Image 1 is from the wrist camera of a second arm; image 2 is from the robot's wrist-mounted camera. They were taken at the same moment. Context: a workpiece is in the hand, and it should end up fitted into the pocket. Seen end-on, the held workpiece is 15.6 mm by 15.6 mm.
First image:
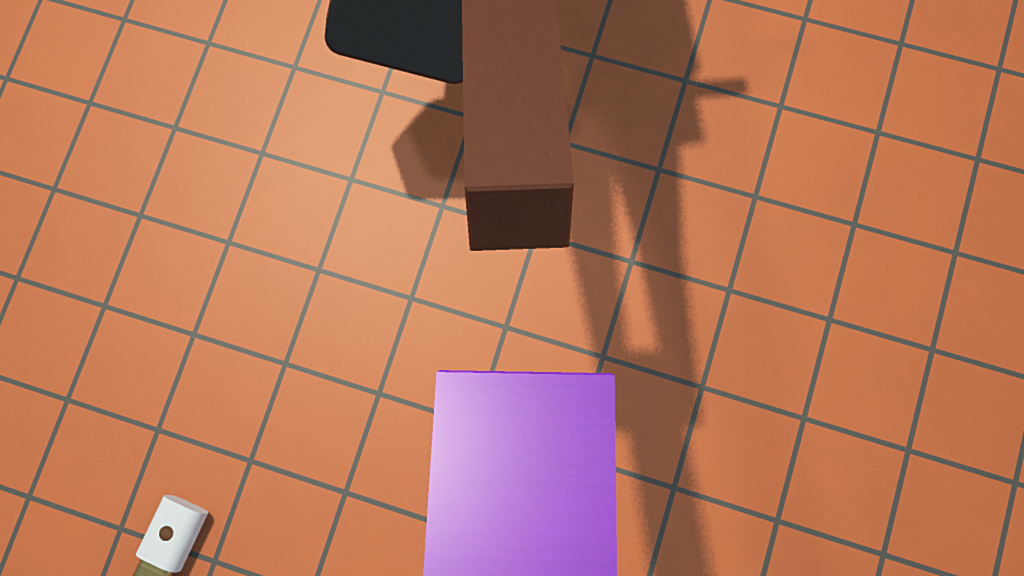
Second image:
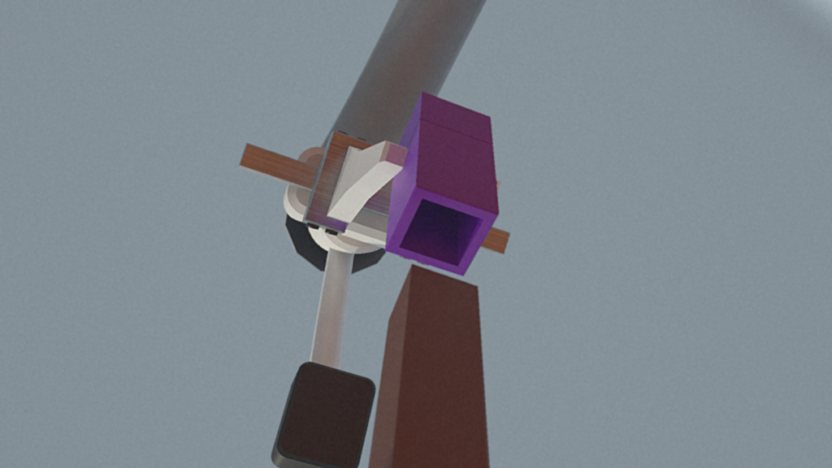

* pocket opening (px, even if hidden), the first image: (527, 395)
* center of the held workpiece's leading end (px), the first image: (519, 220)
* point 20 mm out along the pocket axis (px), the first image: (530, 262)
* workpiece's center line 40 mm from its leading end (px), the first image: (509, 36)
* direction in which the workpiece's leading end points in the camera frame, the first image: [0.04, 0.84, -0.55]
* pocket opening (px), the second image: (440, 233)
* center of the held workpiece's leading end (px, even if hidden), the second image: (432, 301)
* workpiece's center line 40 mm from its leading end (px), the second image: (427, 419)
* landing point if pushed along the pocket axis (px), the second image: (434, 229)
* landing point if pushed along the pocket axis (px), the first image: (514, 396)
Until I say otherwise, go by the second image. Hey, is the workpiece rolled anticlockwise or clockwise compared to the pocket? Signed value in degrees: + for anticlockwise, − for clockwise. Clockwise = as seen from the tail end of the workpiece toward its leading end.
+2
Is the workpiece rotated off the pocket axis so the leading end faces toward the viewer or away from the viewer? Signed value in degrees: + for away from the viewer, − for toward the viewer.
+11
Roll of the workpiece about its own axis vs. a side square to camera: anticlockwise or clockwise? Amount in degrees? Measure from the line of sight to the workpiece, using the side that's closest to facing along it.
clockwise, 18 deg
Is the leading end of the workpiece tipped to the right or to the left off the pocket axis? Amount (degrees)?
0 deg
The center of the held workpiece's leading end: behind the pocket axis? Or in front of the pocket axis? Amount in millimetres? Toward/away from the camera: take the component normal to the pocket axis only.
in front, 1 mm
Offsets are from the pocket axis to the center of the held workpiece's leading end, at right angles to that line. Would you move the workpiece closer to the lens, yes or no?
No
